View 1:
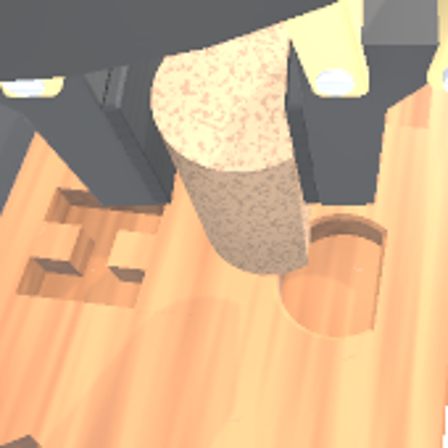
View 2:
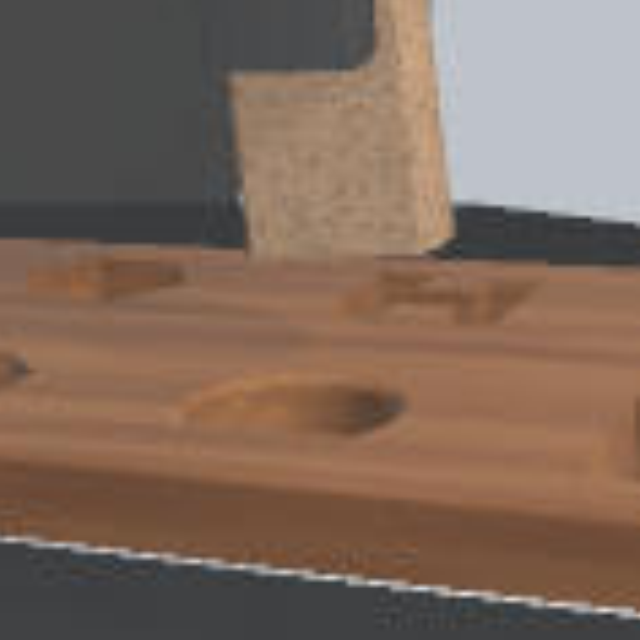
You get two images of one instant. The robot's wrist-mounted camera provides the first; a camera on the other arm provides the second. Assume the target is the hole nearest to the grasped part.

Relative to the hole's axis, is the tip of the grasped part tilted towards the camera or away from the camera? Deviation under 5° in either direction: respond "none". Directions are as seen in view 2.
none
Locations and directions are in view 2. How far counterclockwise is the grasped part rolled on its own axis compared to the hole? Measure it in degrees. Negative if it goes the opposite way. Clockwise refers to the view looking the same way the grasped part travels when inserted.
8
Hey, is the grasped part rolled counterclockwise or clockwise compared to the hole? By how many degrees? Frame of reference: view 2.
counterclockwise, 8°
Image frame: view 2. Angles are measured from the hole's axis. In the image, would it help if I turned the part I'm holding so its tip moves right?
No
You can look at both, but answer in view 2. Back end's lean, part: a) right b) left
b
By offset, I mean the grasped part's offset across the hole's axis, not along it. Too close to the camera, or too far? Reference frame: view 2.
Too far.
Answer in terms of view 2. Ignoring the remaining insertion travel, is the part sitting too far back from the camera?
Yes.
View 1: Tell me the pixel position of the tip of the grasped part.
(272, 211)
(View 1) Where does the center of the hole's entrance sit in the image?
(340, 274)
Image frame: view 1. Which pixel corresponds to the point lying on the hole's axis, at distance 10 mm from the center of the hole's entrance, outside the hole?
(337, 256)
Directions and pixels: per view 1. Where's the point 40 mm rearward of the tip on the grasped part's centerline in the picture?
(247, 104)
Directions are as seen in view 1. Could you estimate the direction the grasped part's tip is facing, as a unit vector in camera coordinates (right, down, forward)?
[-0.05, 0.44, 0.90]
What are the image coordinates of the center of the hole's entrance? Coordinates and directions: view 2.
(288, 407)
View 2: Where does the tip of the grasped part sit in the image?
(349, 239)
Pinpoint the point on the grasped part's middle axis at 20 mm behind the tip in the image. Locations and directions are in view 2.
(332, 89)
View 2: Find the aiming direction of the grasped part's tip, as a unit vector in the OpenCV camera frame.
[0.12, 0.99, 0.09]
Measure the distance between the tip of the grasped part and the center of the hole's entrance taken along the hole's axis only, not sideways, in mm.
18.6 mm
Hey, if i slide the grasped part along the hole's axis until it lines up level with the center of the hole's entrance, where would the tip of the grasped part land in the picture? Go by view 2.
(358, 380)
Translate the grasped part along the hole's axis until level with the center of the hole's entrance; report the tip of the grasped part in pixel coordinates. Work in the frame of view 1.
(283, 249)
